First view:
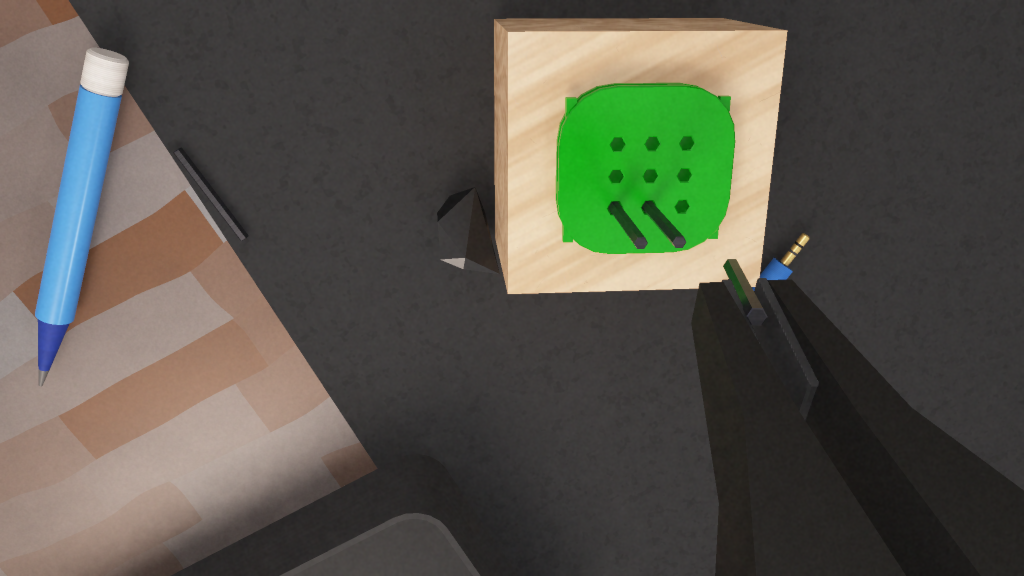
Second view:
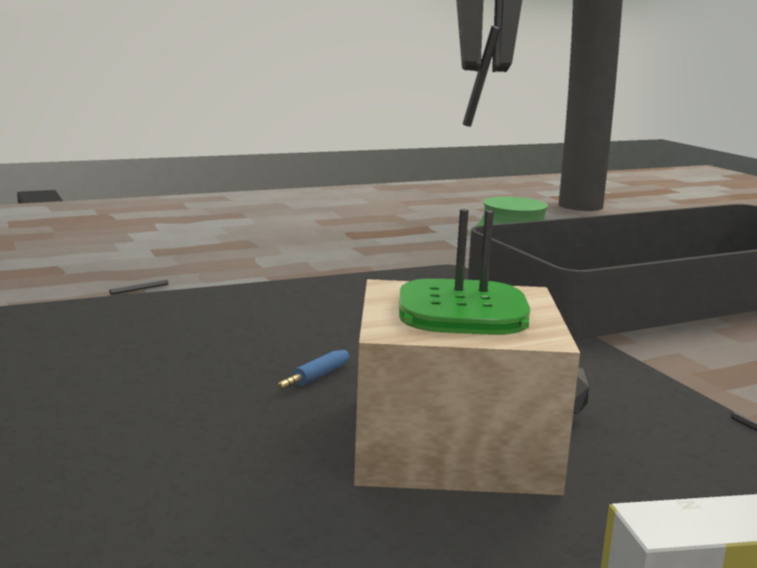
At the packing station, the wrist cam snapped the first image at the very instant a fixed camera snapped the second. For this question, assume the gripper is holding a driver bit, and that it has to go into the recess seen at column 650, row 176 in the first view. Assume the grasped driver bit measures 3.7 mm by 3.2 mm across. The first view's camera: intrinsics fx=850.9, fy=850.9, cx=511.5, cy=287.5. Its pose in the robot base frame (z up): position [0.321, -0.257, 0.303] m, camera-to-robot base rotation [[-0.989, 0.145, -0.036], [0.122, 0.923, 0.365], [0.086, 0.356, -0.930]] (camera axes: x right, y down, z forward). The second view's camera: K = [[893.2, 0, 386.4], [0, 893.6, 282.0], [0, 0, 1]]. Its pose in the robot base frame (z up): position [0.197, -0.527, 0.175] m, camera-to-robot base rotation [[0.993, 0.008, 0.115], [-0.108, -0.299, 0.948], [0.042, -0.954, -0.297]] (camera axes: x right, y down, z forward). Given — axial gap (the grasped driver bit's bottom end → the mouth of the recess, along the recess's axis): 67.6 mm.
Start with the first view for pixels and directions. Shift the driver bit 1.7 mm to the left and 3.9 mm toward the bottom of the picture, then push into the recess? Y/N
No. That move goes the wrong way. Tilt the driver bit's back end 12 degrees to the right and 6 degrees toward the bottom of the picture, pivoting on its tip. Move the driver bit 1.7 mm to the left and 3.9 mm toward the top of the picture. Then guide it straight in.
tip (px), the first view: (731, 265)
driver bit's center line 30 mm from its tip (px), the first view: (750, 304)
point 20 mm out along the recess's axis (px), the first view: (668, 193)
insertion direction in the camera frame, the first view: [-0.09, -0.36, 0.93]
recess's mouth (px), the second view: (460, 296)
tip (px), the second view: (466, 125)
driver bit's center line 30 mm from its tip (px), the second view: (489, 48)
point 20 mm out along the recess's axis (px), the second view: (463, 248)
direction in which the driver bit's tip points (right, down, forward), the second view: [-0.25, 0.89, 0.38]
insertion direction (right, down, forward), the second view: [-0.04, 0.95, 0.30]
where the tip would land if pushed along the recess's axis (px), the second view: (455, 293)
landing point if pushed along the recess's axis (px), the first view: (655, 189)

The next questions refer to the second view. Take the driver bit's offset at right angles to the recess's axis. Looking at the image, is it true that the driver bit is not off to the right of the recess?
Yes

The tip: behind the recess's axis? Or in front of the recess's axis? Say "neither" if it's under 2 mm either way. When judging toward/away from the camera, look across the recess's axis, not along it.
behind

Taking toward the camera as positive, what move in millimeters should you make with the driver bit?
3.7 mm

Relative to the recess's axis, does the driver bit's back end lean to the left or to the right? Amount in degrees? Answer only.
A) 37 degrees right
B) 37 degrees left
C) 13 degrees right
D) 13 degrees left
C

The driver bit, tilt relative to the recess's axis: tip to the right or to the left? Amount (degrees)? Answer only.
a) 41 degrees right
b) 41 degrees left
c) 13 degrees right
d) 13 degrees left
d
